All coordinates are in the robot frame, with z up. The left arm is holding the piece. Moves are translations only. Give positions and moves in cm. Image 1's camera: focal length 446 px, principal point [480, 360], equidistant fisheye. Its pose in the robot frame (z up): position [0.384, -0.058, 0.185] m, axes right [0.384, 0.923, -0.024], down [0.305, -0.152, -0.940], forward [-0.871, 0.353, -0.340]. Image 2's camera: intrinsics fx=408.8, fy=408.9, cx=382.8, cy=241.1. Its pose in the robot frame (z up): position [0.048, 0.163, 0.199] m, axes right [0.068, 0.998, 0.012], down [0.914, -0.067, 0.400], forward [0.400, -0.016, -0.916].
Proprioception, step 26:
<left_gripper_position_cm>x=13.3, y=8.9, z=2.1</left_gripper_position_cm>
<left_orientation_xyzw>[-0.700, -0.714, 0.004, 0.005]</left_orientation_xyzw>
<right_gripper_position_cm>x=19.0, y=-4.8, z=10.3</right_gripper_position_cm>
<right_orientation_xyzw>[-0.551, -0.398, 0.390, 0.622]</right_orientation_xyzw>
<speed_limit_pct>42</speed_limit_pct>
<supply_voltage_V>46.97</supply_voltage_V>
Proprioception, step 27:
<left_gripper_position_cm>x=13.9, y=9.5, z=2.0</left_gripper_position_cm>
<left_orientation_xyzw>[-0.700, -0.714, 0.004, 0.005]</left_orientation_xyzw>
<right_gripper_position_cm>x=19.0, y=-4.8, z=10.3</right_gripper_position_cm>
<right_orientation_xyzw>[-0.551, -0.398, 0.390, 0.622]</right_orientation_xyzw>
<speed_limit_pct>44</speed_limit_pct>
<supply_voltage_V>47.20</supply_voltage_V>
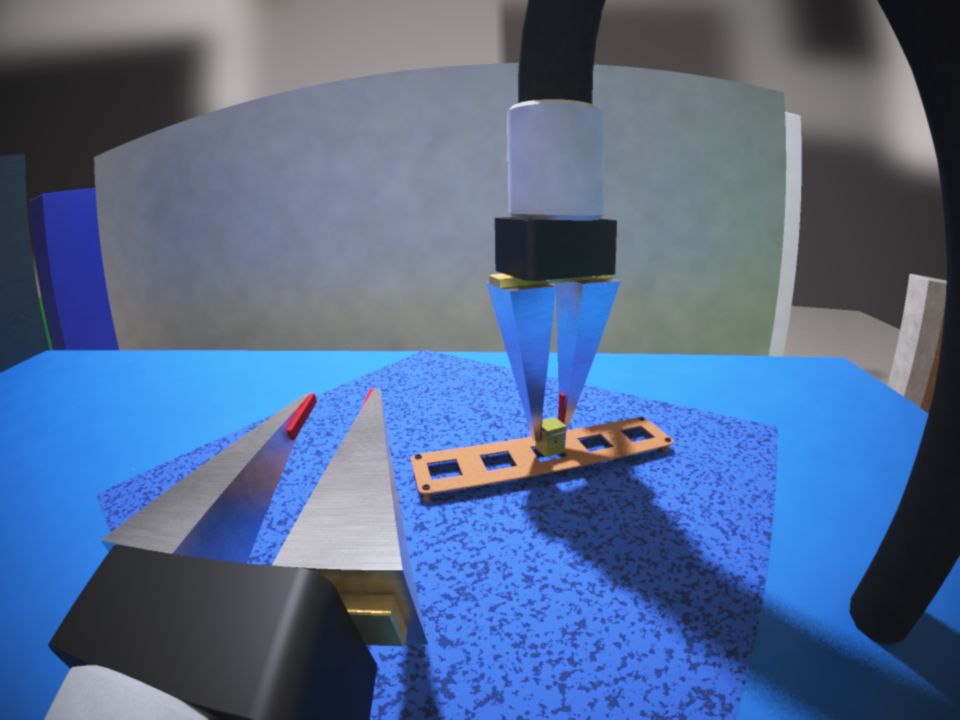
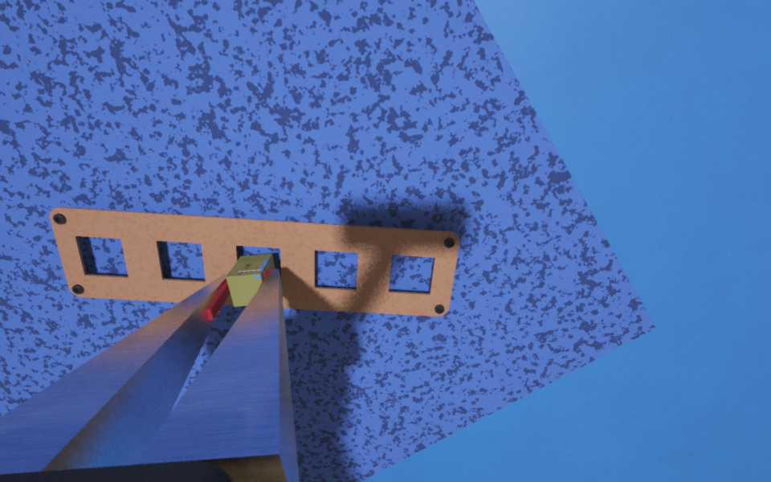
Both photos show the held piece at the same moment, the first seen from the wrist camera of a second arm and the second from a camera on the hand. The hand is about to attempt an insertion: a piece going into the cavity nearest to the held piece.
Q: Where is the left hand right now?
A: x=13.9, y=9.5, z=2.0

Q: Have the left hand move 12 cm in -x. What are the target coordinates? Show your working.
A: Now at x=13.9, y=9.5, z=2.0
Move by x=-12.0, y=0.0, z=0.0
x: 13.9 - 12.0 = 1.9
y: 9.5 + 0.0 = 9.5
z: 2.0 + 0.0 = 2.0
Answer: x=1.9, y=9.5, z=2.0

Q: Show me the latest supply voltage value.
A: 47.20 V
